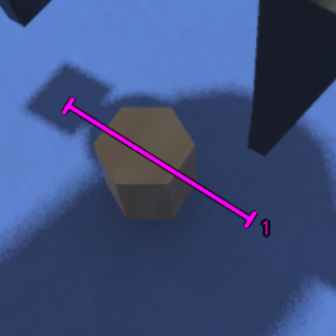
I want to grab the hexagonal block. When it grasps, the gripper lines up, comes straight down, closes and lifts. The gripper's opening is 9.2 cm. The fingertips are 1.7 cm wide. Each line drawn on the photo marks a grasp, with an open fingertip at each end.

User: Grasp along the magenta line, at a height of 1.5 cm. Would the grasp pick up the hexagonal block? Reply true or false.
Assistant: true
